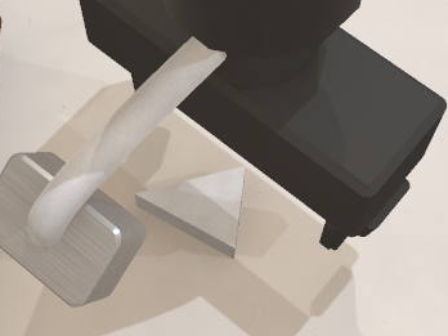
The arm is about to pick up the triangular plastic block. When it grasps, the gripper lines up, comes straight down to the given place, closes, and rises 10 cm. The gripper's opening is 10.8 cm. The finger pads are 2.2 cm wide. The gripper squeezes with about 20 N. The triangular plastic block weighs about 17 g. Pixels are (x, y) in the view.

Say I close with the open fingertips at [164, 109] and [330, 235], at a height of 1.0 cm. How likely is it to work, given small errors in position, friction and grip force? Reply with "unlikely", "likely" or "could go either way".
could go either way
